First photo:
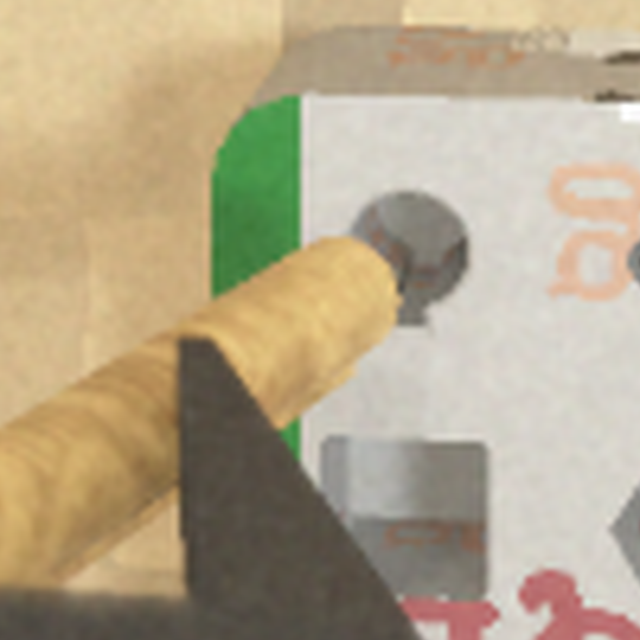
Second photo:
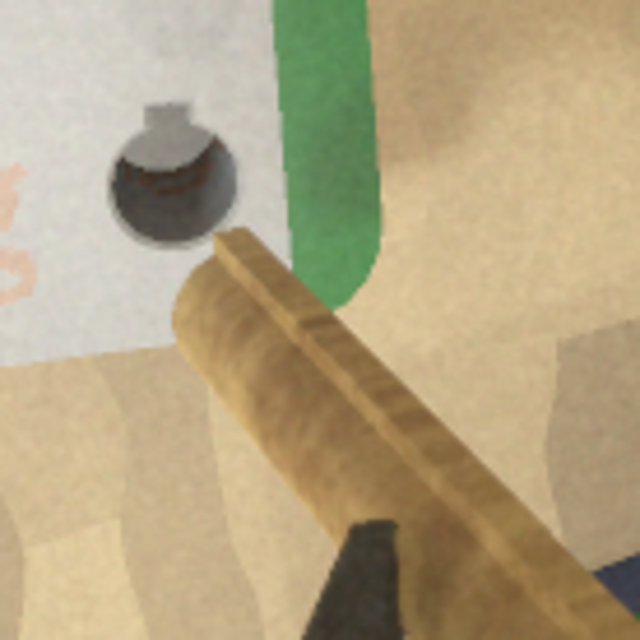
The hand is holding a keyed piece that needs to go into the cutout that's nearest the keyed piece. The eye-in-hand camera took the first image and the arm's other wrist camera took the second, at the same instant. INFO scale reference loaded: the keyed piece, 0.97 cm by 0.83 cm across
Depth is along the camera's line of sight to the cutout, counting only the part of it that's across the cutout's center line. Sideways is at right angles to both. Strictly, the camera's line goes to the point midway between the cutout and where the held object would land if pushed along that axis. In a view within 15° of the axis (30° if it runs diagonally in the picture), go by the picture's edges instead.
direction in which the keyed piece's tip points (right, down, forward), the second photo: [-0.41, -0.15, 0.90]
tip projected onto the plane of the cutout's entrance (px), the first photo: [375, 222]
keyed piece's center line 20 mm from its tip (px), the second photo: [349, 439]
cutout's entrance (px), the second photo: [175, 185]

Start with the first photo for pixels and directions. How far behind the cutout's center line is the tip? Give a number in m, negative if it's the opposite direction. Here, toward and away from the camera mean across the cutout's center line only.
-0.0012
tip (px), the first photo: [342, 295]
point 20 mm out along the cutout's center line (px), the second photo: [195, 287]
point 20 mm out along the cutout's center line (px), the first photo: [374, 332]

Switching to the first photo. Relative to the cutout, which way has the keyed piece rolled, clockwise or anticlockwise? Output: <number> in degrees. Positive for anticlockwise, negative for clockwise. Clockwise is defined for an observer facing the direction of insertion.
0
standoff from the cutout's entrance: 0.0189 m
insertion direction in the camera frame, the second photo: [-0.18, -0.14, 0.97]
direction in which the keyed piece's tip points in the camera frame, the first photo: [0.44, -0.24, 0.87]
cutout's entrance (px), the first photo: [406, 252]
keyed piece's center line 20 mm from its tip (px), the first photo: [227, 369]
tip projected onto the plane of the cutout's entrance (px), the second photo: [210, 211]
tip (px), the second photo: [233, 309]

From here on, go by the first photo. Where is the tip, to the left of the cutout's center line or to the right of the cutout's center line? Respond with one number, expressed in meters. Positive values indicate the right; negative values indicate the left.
-0.0030

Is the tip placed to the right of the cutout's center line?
no

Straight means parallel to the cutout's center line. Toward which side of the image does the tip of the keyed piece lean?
Right

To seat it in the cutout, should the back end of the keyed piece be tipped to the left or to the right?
right

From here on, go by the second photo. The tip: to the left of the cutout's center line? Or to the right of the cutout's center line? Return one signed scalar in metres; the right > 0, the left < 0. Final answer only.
0.0020

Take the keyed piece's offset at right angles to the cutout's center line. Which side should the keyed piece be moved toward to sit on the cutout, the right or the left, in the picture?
left
